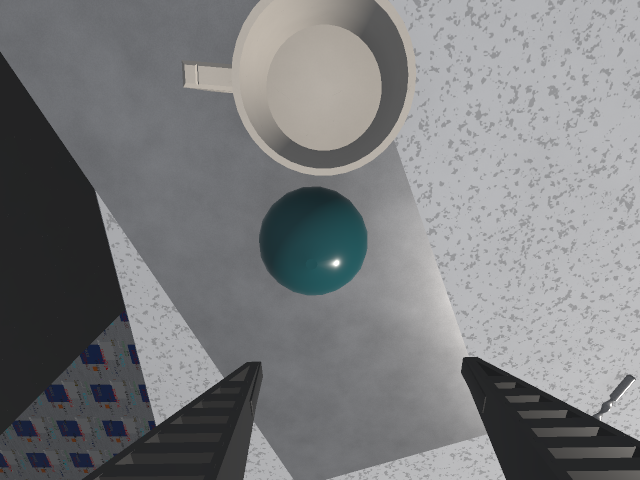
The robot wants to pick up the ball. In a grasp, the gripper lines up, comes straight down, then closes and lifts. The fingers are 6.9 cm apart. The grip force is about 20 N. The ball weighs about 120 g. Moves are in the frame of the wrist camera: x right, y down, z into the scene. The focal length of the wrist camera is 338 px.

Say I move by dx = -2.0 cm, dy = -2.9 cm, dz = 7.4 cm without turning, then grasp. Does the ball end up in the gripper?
No

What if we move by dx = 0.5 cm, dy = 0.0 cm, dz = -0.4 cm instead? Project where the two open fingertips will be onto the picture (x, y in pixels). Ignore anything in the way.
(273, 373) and (481, 369)

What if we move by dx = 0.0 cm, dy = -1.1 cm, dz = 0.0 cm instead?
(262, 338) and (461, 333)

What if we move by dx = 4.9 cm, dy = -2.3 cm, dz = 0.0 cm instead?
(402, 302) and (603, 297)
